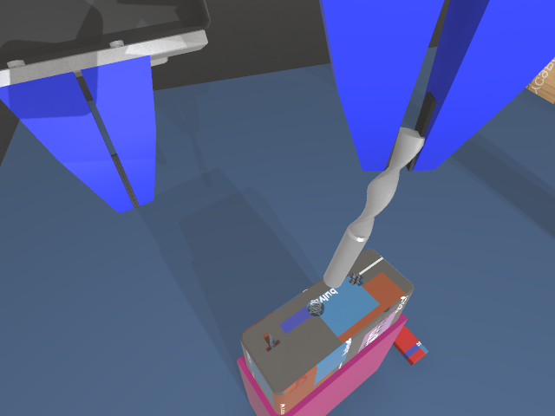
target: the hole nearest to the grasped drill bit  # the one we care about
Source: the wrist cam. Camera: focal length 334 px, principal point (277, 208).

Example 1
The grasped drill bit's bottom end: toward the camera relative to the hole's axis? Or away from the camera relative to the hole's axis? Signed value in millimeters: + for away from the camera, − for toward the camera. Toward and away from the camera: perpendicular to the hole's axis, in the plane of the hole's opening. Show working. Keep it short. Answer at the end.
Lower end at (332, 280), hole at (315, 307)
Gap along the axis ≈ 28.0 mm
Pushed straight in, it lands at (326, 307)
Its miss has a component of 2.5 px away from the camera
Scale that way ≈ 1.69 px/mm
Offset = 2.5 / 1.69 = 1.5 mm
Answer: +1.5

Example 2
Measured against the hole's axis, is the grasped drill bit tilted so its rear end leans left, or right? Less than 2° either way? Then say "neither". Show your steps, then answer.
Lower end at (332, 280)
50 mm back along its center line: (369, 211)
If it were straight, that would be at (345, 209)
The difference has a component of 24.1 px right
At about 2.74 px/mm, that's 24.1 / 2.74 = 8.8 mm
Its rear end leans asin(8.8 / 50) = 10° that way, so its lower end points left
Answer: Right

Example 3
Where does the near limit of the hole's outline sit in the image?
(314, 316)

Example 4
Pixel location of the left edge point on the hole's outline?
(306, 306)

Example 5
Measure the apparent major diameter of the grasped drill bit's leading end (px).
16 px

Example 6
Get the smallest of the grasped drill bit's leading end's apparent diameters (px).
12 px

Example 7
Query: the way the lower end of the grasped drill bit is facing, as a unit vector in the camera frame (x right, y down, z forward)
[-0.16, 0.67, 0.72]

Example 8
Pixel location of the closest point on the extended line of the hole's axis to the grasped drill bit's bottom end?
(319, 280)
